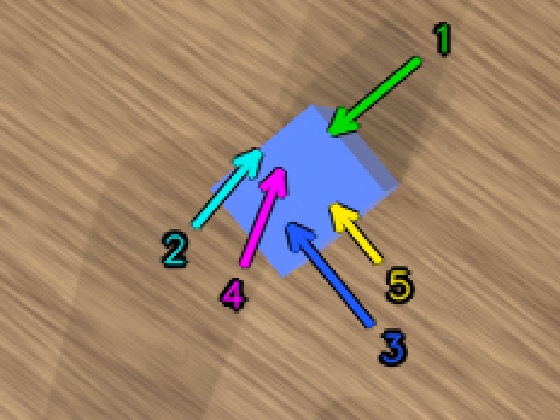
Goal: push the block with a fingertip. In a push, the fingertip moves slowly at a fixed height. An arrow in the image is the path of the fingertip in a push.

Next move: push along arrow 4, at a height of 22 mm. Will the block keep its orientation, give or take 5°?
No
